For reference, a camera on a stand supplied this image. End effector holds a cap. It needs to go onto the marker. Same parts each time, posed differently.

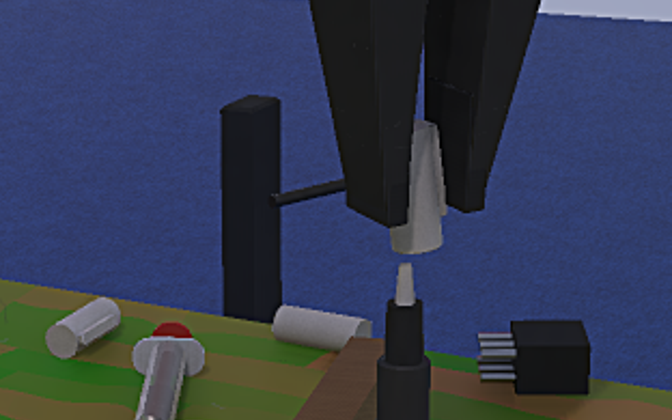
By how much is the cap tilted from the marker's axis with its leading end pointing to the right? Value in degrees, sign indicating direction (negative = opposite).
7.4
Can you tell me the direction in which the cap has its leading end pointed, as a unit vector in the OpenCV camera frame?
[0.19, 0.92, 0.33]

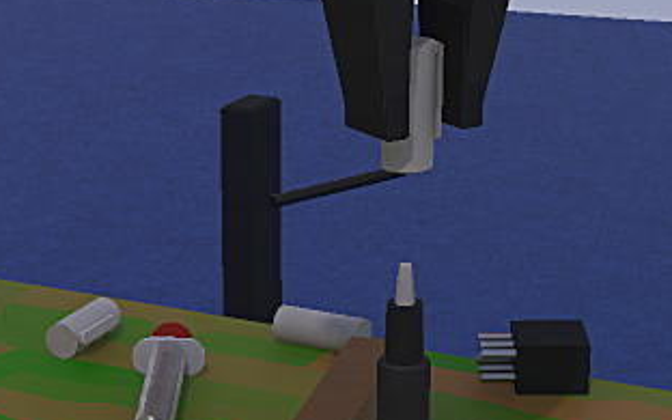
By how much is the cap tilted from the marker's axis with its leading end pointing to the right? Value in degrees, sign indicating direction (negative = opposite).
0.0
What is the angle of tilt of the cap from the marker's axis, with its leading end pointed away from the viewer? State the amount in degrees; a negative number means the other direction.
0.0
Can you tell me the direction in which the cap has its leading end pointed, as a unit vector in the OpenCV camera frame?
[0.06, 0.93, 0.35]

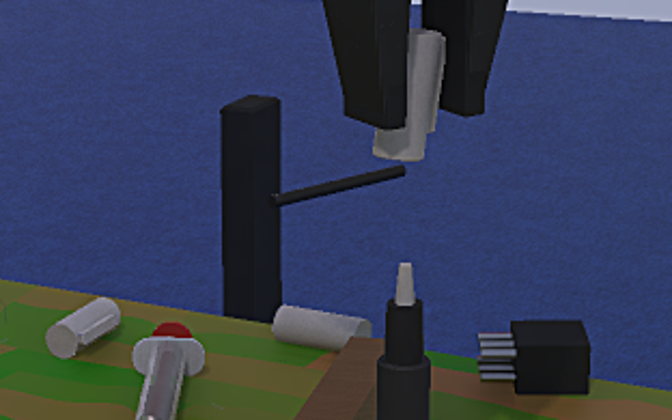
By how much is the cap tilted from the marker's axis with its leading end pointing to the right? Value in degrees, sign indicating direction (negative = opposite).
-6.9
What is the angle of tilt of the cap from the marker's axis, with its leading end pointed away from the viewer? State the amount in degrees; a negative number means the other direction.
-5.4
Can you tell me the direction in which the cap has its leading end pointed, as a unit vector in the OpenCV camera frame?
[-0.07, 0.95, 0.29]

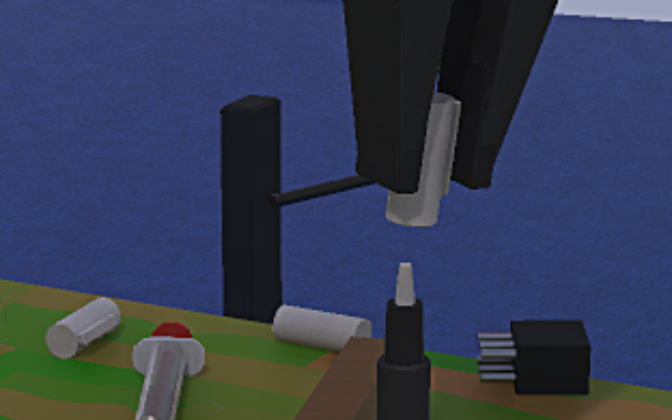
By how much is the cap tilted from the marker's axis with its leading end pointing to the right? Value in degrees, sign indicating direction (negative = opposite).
-6.7
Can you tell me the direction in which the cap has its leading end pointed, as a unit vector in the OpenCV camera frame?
[-0.05, 0.93, 0.37]
